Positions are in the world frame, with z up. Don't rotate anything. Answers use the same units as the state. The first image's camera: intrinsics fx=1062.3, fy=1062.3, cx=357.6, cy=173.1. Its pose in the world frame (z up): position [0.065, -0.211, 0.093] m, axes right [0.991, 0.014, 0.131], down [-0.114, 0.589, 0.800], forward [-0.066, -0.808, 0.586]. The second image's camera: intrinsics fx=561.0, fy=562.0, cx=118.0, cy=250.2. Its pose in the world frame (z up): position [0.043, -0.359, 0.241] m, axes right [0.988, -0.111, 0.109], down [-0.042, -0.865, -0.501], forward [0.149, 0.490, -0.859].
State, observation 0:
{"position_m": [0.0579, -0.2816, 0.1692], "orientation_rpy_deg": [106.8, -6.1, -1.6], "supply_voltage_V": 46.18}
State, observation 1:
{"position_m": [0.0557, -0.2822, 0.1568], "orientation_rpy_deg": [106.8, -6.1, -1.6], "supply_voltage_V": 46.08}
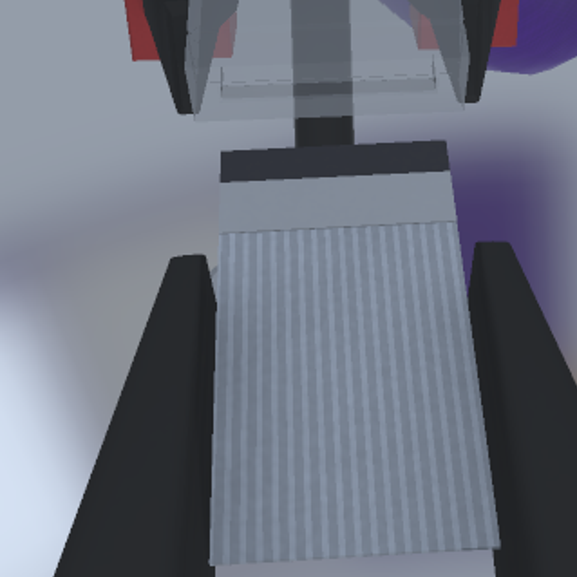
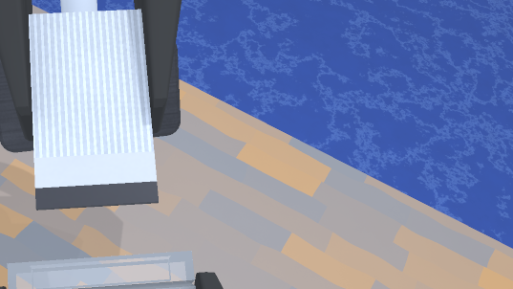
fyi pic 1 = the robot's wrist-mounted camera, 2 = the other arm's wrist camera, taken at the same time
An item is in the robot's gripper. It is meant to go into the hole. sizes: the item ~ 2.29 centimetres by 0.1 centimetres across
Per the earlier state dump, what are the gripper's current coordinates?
[0.0557, -0.2822, 0.1568]

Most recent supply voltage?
46.08 V

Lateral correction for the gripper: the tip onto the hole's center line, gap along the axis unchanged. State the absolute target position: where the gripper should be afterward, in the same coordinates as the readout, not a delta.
[0.0550, -0.2834, 0.1607]
